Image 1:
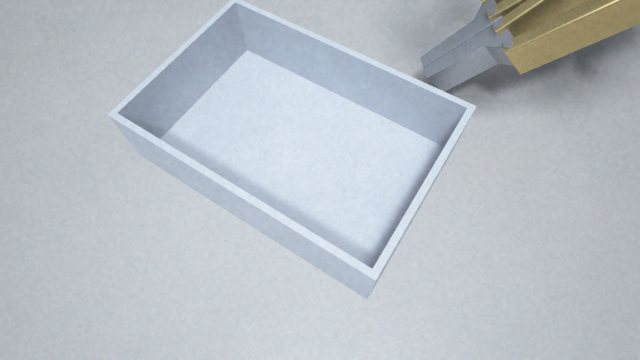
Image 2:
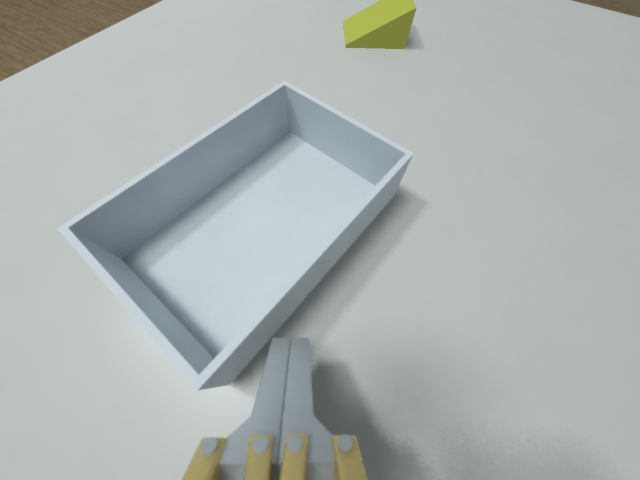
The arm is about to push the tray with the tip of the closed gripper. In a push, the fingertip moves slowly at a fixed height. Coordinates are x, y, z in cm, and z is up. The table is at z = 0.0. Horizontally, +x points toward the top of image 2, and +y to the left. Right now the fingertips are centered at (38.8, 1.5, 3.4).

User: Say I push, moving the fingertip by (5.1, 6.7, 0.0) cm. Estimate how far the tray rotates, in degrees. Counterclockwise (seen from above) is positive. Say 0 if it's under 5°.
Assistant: -31

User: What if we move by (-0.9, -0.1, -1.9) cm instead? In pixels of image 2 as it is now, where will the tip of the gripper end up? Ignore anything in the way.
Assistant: (294, 375)
